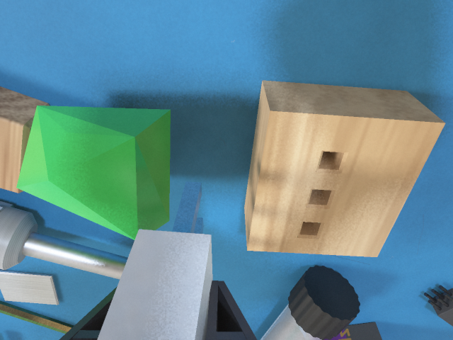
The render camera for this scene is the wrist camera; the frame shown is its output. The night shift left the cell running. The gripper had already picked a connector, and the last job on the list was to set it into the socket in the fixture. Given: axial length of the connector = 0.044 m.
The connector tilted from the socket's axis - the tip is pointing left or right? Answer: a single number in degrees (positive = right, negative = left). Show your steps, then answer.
Tip at (196, 221)
20 mm back along its center line: (181, 294)
If it were straight, that would be at (189, 290)
The difference has a component of 9.2 px left
At about 4.71 px/mm, that's 9.2 / 4.71 = 2.0 mm
Its rear end leans asin(2.0 / 20) = 6° that way, so its tip points right
So: 6

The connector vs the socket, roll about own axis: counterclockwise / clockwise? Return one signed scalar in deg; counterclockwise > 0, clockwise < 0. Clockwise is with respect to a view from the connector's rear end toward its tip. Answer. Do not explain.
4

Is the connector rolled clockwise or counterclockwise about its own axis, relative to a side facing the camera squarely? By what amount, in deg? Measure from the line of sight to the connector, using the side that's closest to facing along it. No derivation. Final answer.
11° counterclockwise

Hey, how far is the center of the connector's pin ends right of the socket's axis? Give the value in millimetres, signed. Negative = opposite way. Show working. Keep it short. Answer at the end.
Tip at (196, 221), socket at (320, 199)
Gap along the axis ≈ 7.0 mm
Pushed straight in, it lands at (198, 203)
Its miss has a component of 121.6 px left
Scale that way ≈ 3.67 px/mm
Offset = 121.6 / 3.67 = 33.1 mm
So: -33.1

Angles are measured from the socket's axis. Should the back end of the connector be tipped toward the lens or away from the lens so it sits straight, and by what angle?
Toward the lens, 4°

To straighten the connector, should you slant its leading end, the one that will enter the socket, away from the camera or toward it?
away

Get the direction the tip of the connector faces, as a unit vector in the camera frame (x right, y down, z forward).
[0.09, -0.64, 0.77]
